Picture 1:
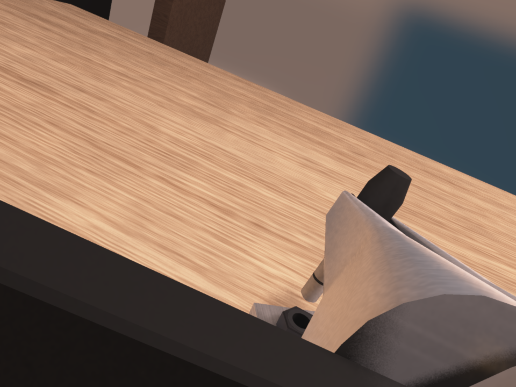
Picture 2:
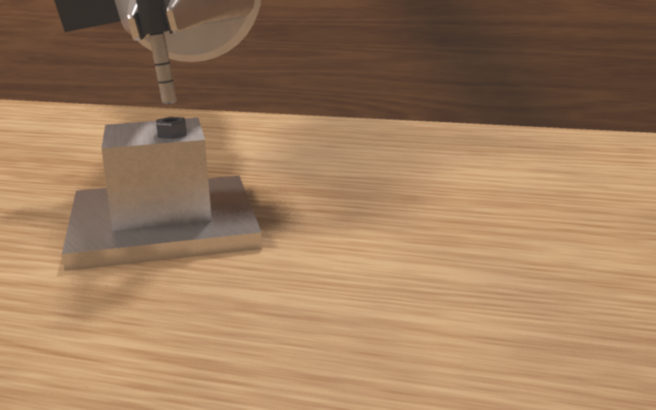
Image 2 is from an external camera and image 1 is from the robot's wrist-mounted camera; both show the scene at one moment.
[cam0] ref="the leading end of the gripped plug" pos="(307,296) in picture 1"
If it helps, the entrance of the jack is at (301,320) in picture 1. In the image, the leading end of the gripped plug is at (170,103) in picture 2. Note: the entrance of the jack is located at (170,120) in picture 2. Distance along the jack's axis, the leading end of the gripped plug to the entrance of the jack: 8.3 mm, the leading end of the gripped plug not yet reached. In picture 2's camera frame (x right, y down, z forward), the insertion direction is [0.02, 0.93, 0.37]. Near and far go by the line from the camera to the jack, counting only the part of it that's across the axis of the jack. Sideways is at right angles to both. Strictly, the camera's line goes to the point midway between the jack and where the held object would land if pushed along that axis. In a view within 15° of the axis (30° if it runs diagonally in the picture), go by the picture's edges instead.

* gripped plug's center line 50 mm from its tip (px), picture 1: (395,178)
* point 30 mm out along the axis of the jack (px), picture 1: (339,252)
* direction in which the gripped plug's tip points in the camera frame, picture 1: [-0.44, 0.79, 0.43]
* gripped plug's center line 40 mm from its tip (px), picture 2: (151,7)
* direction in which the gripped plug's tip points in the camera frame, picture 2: [0.13, 0.94, 0.32]
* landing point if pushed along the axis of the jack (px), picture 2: (171,121)
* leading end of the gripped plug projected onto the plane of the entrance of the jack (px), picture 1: (298,314)
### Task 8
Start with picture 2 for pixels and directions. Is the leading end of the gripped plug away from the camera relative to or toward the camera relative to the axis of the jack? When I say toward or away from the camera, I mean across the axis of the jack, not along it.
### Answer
toward
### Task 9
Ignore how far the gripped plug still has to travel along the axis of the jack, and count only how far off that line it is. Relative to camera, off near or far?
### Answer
Near
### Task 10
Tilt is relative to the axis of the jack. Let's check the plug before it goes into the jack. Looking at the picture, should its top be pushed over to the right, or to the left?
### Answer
Right
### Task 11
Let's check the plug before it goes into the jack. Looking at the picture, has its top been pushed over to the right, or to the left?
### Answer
Left
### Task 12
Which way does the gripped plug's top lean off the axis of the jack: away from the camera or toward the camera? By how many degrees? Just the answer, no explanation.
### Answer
away, 4°
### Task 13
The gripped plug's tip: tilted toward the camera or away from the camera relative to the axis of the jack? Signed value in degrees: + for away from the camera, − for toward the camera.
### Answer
-4
